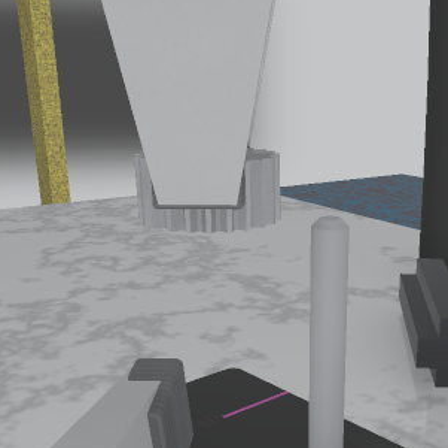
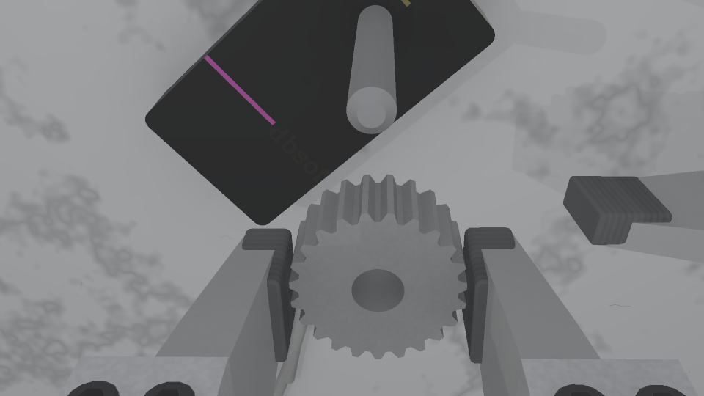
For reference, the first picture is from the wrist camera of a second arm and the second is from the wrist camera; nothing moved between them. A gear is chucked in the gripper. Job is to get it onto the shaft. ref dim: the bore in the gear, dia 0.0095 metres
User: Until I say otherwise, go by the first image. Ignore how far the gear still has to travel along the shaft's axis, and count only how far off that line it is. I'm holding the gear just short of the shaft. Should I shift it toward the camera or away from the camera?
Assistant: I should shift it away from the camera.
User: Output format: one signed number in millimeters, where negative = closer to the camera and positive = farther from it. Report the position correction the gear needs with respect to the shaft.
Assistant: 1
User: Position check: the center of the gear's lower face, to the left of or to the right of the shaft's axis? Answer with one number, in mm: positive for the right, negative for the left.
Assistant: -28
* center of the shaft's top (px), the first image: (330, 218)
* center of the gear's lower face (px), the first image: (210, 218)
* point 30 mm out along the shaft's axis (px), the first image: (332, 82)
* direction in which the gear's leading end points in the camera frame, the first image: [-0.01, 0.94, 0.34]
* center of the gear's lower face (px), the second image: (378, 246)
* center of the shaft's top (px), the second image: (371, 114)
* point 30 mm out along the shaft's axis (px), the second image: (368, 195)
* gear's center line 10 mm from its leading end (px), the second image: (378, 276)
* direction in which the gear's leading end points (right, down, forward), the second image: [0.04, -0.48, 0.87]
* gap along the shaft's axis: 0 mm
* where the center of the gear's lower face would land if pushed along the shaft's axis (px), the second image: (378, 246)
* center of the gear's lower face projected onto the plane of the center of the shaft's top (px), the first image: (210, 218)
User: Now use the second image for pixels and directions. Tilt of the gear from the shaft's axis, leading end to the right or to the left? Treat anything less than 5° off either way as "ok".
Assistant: ok
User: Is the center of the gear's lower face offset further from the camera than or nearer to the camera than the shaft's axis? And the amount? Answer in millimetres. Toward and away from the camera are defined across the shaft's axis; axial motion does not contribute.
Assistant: 28 mm further
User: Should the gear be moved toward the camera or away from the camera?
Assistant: toward the camera
